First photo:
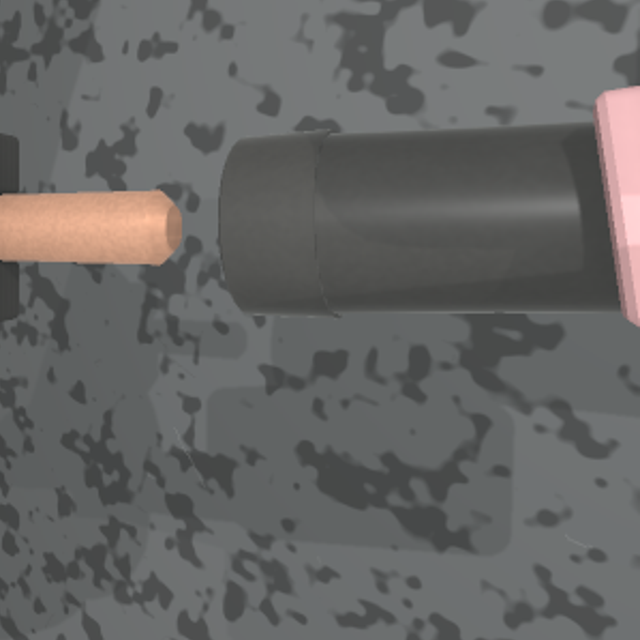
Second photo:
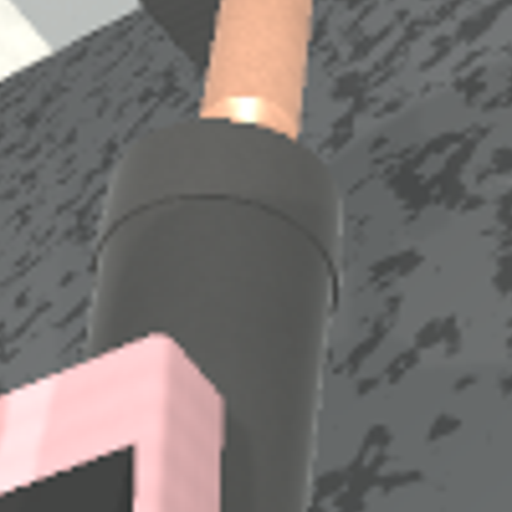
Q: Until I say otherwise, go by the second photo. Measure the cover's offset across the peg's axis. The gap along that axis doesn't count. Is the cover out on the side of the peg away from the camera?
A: No
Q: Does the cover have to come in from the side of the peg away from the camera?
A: No
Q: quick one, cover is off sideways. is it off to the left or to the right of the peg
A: to the left
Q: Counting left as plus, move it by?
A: -0.9 mm
